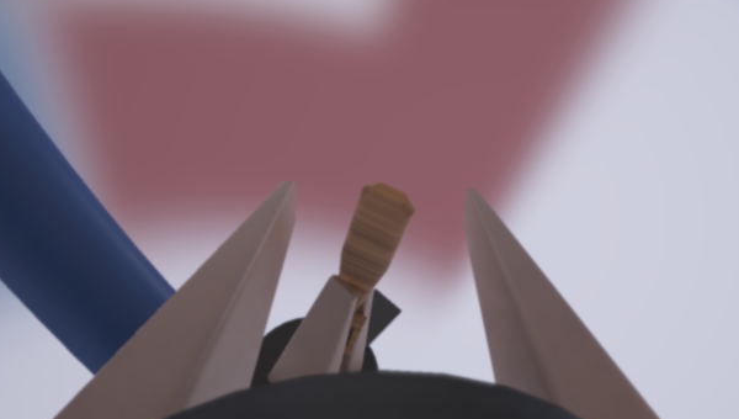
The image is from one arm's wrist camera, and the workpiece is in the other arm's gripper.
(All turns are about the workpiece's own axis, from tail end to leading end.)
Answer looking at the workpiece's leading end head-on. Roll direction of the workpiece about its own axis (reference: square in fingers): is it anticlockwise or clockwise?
Anticlockwise
